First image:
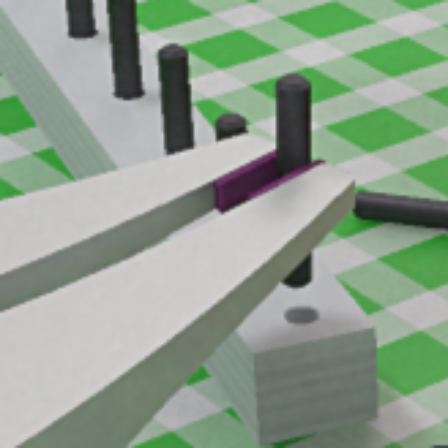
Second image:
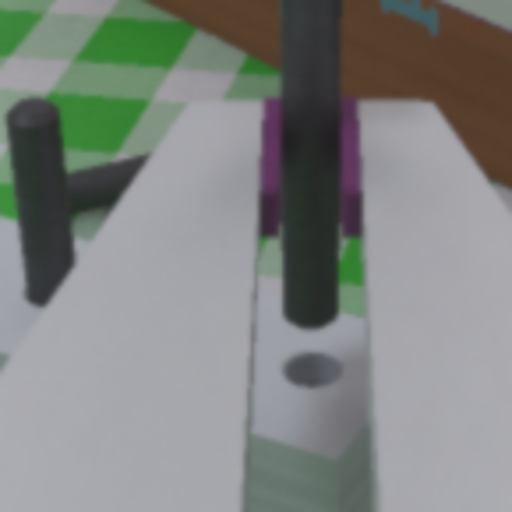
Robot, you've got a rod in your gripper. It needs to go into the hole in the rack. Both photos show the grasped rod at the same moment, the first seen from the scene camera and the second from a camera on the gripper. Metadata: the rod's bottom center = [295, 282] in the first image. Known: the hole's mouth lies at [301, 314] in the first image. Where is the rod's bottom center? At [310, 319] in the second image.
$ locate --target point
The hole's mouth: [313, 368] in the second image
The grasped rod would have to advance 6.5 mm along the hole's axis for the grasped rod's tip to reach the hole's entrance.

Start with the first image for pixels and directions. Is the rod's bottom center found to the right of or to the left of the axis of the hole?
Left
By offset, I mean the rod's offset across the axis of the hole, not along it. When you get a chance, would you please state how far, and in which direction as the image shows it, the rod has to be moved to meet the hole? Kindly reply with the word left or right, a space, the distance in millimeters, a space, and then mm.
right 0.7 mm
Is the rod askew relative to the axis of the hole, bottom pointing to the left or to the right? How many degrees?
Left, 2°
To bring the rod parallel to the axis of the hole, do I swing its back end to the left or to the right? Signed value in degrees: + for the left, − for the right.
2
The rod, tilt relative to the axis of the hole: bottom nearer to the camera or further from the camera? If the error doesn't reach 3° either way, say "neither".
neither
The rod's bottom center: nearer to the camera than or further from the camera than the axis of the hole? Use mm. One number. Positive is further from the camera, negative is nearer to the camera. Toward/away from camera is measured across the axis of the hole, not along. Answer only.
-0.8
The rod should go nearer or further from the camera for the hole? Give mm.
Further, 0.8 mm.
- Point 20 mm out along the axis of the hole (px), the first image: [296, 206]
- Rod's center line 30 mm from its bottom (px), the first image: [293, 116]
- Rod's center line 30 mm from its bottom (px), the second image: [310, 38]
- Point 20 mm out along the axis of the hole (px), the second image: [305, 192]
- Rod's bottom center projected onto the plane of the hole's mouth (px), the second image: [313, 374]
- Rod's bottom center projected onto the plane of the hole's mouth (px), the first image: [297, 317]
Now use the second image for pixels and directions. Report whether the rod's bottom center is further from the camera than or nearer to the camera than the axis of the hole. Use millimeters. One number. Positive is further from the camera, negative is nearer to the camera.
-1.0
